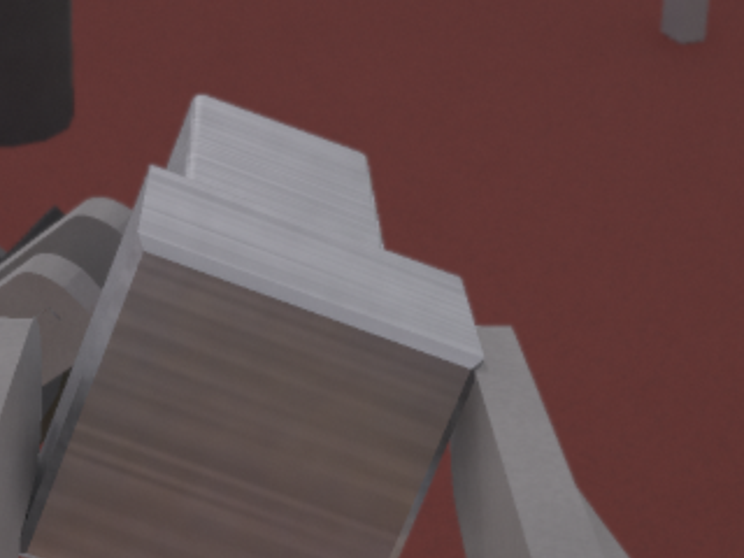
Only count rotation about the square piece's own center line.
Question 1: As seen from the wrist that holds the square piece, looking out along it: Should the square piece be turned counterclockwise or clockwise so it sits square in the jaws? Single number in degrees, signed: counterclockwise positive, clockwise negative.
20
